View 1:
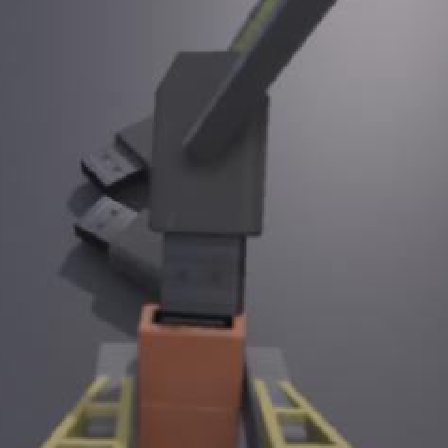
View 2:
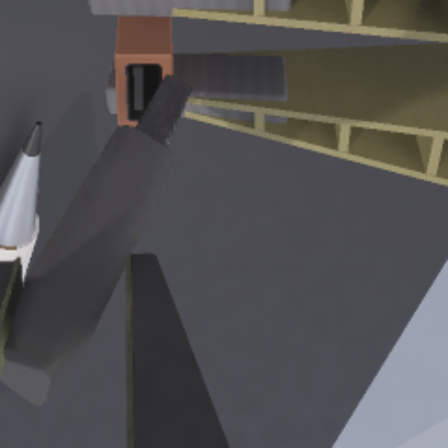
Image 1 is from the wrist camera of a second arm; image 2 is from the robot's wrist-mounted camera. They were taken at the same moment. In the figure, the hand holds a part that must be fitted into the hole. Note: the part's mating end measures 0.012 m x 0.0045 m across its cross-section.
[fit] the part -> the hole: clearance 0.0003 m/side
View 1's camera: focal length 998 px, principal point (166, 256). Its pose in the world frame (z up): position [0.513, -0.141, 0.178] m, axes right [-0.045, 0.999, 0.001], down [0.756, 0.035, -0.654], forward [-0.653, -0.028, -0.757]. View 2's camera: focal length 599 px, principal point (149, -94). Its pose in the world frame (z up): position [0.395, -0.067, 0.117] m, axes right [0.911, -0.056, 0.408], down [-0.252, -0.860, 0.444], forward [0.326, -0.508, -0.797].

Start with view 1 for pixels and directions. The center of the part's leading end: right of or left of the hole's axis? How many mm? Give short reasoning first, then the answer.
Tip at (201, 313), hole at (192, 319)
Gap along the axis ≈ 3.2 mm
Pushed straight in, it lands at (200, 332)
Its miss has a component of 8.1 px right
Scale that way ≈ 6.5 px/mm
Offset = 8.1 / 6.5 = 1.2 mm
Final answer: Right, 1.2 mm
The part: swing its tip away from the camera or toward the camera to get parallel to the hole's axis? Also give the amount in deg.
Away, 24 degrees
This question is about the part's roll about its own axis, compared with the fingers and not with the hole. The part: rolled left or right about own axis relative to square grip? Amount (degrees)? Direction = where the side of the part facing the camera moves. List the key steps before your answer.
Across its tip, its midline runs from (163, 311) to (239, 316)
Square in the fingers, that would run from (161, 311) to (241, 316)
So it's rolled about 14° left
Final answer: Left, 14 degrees
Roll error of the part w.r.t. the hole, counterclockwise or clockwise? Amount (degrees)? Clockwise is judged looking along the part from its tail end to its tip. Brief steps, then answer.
Across its tip, its midline runs from (163, 311) to (239, 316)
Matched to the hole, that would run from (161, 311) to (241, 316)
So it's rolled about 14° clockwise
Final answer: Clockwise, 14 degrees
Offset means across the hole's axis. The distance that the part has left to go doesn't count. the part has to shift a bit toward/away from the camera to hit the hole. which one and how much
away, 4.2 mm
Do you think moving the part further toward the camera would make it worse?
Yes
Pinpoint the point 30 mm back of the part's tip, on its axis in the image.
(211, 114)
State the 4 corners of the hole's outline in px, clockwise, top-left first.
(154, 309), (233, 314), (232, 329), (151, 324)
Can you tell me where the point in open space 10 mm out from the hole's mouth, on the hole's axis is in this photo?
(194, 260)
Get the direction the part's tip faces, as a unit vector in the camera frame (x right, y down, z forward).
[-0.05, 1.00, 0.01]
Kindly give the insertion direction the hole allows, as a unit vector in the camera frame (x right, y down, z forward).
[-0.02, 0.91, 0.41]
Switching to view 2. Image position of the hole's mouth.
(143, 93)
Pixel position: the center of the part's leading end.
(170, 103)
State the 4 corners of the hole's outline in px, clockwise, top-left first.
(127, 64), (160, 65), (159, 120), (128, 120)
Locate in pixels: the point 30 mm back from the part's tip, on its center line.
(68, 293)
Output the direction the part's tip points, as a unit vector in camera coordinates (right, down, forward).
[0.42, -0.47, 0.78]
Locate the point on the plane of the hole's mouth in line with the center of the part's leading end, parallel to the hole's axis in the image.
(170, 87)
